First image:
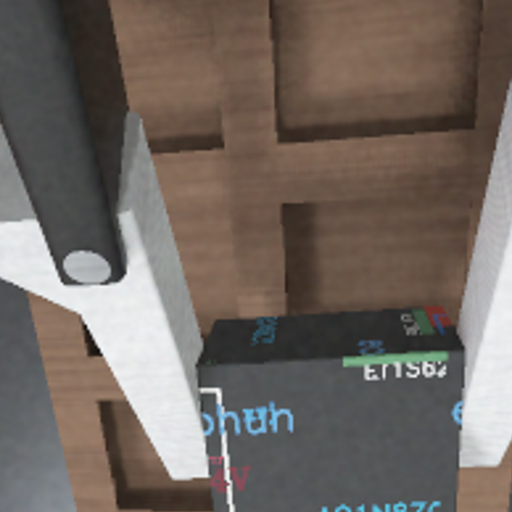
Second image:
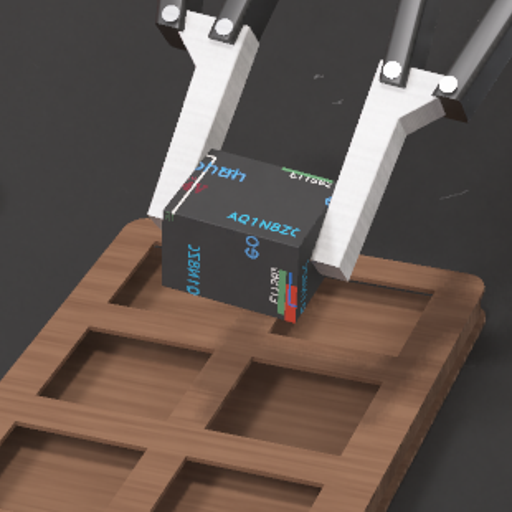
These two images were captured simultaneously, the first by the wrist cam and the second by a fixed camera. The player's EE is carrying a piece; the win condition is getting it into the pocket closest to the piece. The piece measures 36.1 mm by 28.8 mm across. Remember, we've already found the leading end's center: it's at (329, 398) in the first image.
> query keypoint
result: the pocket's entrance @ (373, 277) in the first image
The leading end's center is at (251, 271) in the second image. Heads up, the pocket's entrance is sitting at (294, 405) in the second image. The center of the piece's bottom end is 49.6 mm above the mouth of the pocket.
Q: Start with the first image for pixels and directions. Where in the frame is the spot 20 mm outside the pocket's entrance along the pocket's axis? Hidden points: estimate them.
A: (367, 300)

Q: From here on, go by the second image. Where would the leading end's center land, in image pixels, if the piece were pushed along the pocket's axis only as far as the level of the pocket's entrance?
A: (265, 422)

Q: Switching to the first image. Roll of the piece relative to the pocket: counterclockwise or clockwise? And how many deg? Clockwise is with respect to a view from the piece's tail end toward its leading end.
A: 0°

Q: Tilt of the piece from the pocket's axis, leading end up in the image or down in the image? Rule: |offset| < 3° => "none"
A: none

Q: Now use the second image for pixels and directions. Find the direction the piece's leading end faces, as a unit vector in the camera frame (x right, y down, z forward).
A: [-0.10, 0.85, 0.52]

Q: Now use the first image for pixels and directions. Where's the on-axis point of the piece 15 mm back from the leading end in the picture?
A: (330, 433)

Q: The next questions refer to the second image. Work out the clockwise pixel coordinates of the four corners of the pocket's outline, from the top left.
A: (251, 356), (383, 381), (340, 456), (204, 428)

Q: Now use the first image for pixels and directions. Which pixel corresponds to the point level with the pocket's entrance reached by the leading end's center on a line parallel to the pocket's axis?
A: (353, 320)

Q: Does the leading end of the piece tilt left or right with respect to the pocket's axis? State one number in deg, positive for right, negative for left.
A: -7

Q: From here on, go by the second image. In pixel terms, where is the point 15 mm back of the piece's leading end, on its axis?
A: (252, 224)

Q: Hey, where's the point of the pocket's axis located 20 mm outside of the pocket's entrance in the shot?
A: (289, 345)

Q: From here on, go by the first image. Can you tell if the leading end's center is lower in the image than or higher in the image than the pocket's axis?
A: Lower

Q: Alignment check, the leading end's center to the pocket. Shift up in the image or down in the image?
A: Up

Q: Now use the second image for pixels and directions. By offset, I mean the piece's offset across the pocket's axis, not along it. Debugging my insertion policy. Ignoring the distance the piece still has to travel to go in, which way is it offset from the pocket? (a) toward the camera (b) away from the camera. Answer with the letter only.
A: a
